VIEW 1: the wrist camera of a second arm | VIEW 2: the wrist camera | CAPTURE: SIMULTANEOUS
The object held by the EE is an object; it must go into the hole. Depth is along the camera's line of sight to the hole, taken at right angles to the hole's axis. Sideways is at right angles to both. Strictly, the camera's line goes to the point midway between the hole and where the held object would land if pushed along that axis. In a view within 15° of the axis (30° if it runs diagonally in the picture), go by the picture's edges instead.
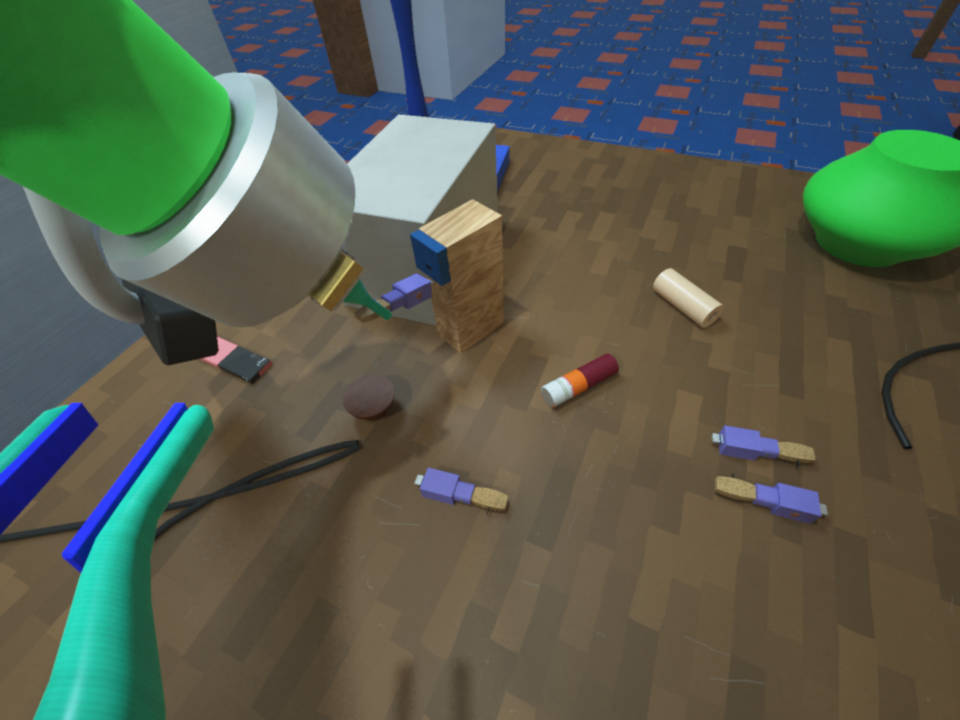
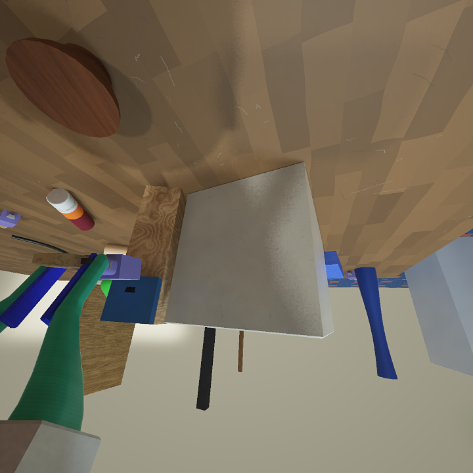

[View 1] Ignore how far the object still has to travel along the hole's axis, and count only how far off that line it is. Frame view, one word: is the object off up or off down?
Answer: down

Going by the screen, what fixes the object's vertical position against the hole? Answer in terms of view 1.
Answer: Bring it higher

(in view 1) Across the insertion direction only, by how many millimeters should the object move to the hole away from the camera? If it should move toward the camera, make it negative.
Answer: -6.8 mm

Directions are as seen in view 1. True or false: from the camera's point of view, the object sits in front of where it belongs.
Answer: False

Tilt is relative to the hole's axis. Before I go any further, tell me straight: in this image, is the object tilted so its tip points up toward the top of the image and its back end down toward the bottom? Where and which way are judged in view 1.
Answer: No

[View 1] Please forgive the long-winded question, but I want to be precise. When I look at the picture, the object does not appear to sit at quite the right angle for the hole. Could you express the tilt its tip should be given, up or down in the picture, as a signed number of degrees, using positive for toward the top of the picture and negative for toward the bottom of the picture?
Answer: +4°

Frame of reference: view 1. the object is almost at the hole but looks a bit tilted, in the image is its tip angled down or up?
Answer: its tip is angled down.

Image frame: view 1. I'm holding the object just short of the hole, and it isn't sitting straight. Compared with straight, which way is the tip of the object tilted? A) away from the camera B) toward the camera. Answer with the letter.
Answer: A

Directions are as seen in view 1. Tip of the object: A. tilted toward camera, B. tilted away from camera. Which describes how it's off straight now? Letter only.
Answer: B
